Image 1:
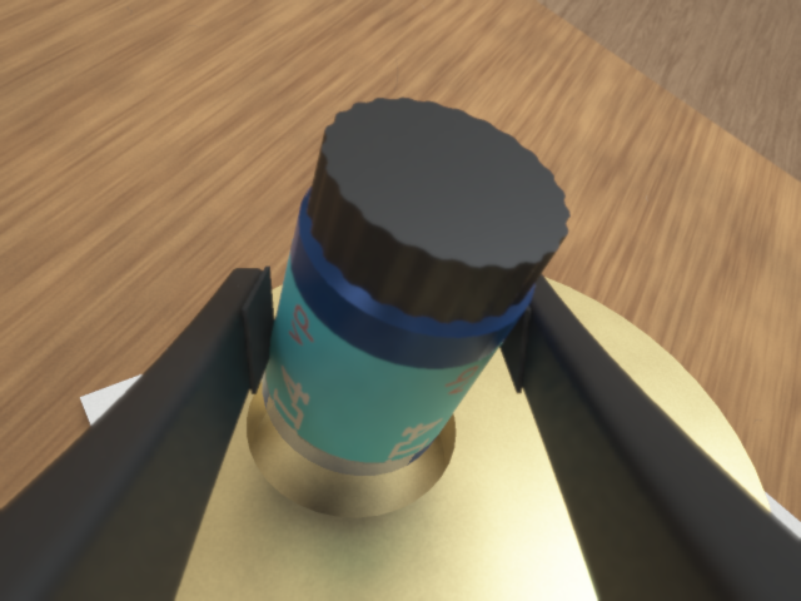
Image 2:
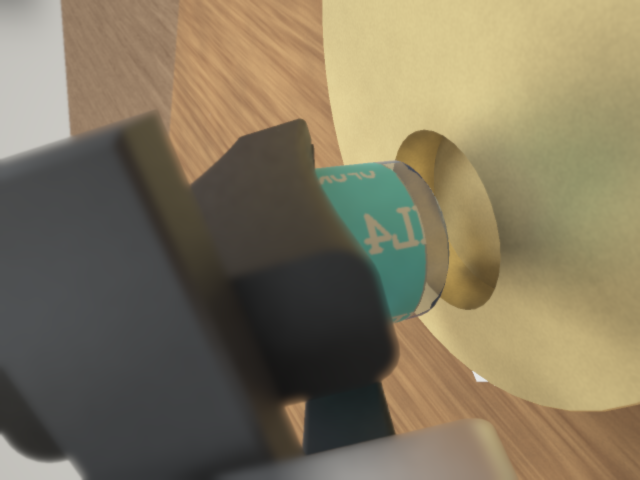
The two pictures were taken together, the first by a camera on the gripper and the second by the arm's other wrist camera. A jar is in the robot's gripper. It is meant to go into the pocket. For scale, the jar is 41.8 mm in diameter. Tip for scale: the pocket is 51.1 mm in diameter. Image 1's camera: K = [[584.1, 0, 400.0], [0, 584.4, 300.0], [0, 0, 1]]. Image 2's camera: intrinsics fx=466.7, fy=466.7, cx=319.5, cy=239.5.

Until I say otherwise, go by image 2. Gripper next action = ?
Swing the jar's tail end 6.4° toward the bottom of the picture and 8.7° away from the viewer, pivoting on its leading end. Then slide it straight in.
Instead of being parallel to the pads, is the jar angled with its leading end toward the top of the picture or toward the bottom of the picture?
down
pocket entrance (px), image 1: (353, 418)
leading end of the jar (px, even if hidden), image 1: (353, 393)
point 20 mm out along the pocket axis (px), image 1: (360, 365)
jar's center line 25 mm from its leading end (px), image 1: (383, 326)
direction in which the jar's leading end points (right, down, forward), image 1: [-0.29, 0.64, 0.71]
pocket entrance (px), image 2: (437, 221)
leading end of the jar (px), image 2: (402, 238)
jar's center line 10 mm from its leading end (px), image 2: (370, 244)
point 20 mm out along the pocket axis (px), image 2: (372, 242)
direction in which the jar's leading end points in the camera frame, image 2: [0.91, -0.16, 0.39]
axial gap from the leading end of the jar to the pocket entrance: 12 mm
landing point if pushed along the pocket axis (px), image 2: (441, 225)
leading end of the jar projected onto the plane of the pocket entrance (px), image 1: (350, 423)
